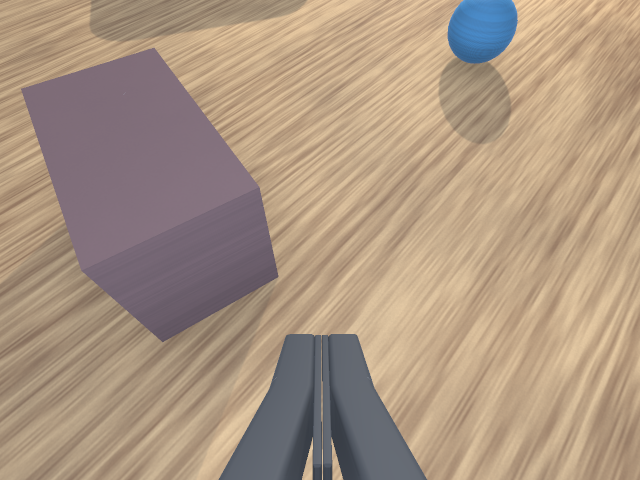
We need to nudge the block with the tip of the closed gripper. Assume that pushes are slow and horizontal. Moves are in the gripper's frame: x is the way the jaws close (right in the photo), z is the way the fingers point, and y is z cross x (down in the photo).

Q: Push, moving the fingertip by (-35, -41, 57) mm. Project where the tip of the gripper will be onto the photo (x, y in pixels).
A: (231, 175)

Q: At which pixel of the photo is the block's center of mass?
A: (158, 189)

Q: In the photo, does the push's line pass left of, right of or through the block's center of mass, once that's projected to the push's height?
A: Right of it

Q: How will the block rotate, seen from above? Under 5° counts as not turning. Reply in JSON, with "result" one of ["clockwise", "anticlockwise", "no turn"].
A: {"result": "anticlockwise"}

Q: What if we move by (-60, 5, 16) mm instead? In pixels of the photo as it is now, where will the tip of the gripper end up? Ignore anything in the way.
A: (139, 338)

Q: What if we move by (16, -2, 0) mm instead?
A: (378, 350)

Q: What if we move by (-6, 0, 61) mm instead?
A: (307, 266)

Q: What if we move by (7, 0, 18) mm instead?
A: (343, 320)
